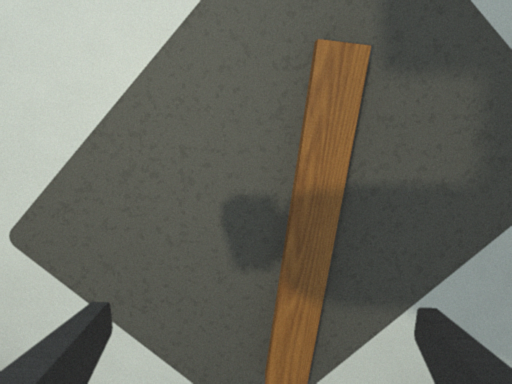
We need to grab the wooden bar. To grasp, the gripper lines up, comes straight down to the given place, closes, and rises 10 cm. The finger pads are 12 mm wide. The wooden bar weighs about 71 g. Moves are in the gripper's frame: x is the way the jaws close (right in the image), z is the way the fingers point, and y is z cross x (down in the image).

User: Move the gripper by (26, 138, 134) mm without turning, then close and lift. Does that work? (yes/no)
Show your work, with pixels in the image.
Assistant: Open fingertips: (227, 371) and (364, 374)
Their height above the table: 5 mm
Way in: clear.
The fingers overlap it by 11 mm from their tips.
Width at the pads: 30 mm
Once gripped, the pads press on it head-on.
Weight: about 71 g
Center of mass: (309, 235), 115 mm horizontally from the middle of where it's gripped
The pads can hold that.
Answer: yes
